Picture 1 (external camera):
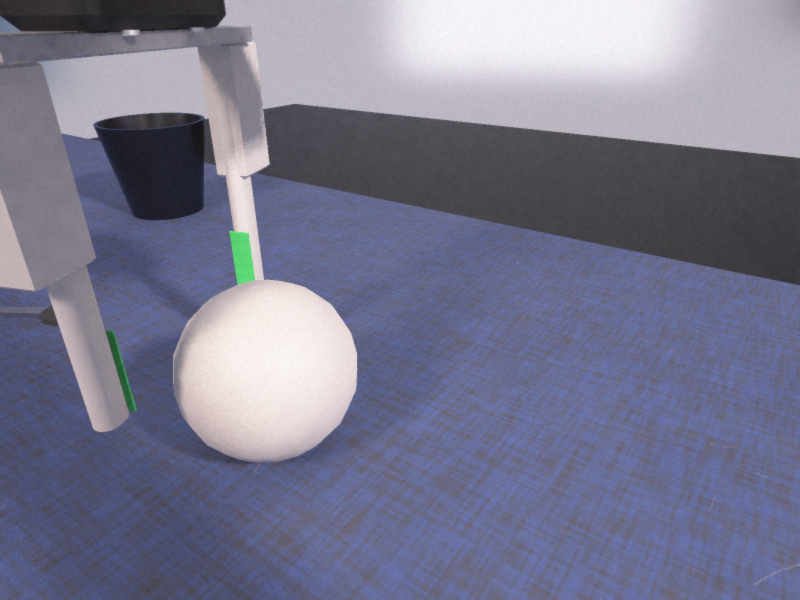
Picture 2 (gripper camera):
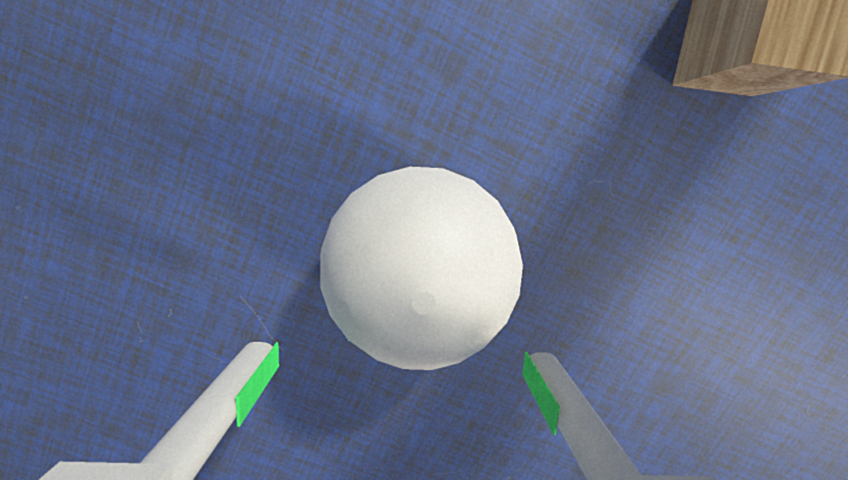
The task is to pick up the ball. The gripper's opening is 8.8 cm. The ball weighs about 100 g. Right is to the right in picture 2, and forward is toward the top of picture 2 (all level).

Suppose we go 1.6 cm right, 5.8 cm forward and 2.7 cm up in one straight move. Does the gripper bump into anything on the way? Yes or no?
No
